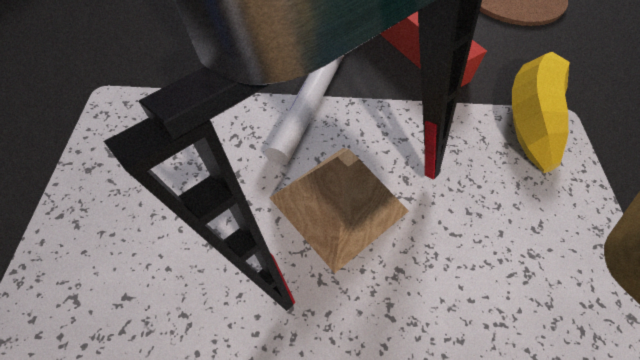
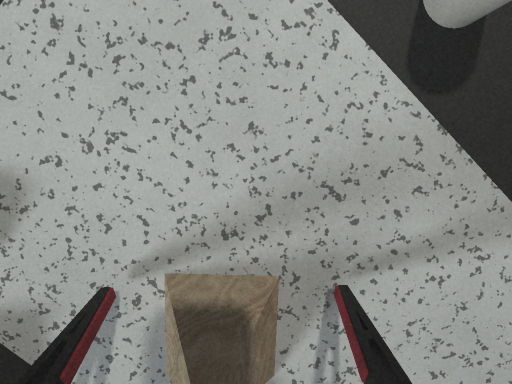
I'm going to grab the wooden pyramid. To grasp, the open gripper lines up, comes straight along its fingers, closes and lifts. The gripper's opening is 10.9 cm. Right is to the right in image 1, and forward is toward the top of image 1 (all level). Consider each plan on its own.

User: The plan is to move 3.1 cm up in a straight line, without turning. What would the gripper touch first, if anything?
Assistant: Nothing

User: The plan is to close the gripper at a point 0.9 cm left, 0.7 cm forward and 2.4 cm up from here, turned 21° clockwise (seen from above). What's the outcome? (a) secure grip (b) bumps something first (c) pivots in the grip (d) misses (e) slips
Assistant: e

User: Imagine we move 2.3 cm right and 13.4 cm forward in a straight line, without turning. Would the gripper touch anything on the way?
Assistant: Yes.
